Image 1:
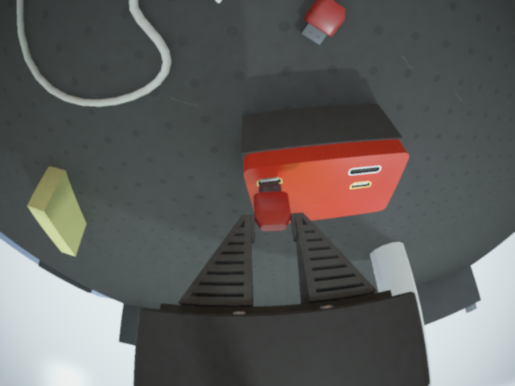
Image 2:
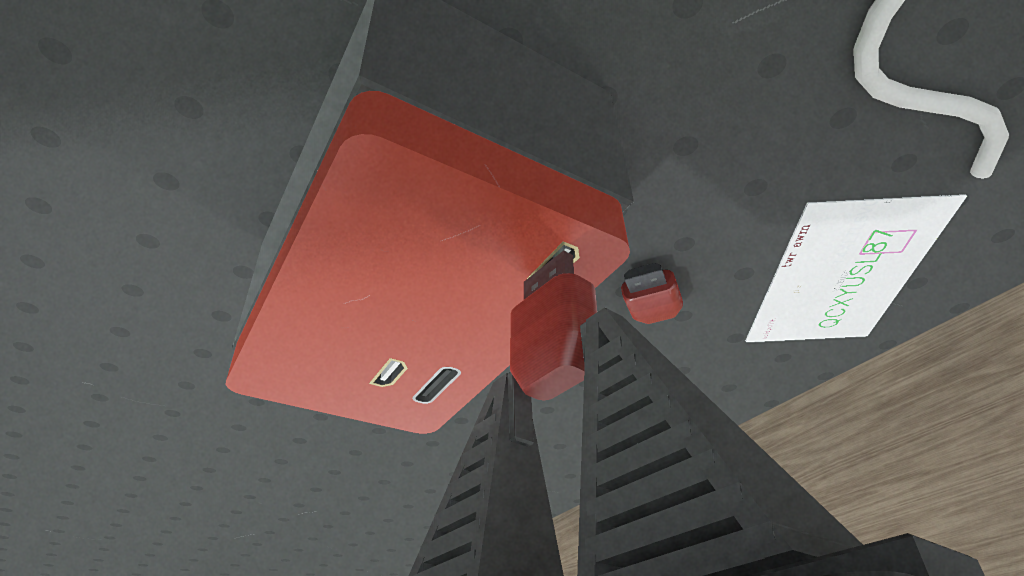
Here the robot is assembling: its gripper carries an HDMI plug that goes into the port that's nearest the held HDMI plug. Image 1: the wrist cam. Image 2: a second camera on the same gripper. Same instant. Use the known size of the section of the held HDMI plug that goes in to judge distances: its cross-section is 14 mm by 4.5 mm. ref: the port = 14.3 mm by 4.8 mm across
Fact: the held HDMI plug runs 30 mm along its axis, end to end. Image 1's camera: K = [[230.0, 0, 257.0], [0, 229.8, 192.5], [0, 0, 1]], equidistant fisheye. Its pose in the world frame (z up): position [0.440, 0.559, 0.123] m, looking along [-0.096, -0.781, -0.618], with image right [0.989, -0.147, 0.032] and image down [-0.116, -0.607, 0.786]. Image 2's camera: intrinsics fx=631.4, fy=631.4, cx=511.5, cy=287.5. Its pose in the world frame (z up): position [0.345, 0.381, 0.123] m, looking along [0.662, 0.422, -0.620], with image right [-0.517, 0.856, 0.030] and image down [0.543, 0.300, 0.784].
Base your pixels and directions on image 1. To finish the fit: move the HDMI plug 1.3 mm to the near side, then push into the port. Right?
Not yet. Tilt the HDMI plug's rear end 2.6° to the near side, pivoting on its leading end. Turn it 7.6° counterclockwise, as seen from its rear end. Then make that move, and guide it straight in.
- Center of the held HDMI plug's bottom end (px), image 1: x=269, y=184
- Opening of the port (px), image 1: x=269, y=181
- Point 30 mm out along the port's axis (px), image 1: x=272, y=222
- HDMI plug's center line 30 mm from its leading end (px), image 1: x=273, y=227
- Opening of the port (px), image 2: x=554, y=266
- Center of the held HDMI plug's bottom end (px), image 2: x=550, y=269
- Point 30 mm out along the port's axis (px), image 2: x=565, y=378
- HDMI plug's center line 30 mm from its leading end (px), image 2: x=554, y=382
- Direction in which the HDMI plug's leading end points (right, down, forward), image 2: [0.01, -0.77, 0.64]
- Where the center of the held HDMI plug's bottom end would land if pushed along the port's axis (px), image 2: x=550, y=264
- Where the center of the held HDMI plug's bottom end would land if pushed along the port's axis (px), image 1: x=269, y=182

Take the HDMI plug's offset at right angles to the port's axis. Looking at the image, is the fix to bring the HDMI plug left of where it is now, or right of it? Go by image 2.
The fix is to bring it right.

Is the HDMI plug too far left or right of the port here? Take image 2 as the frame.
left
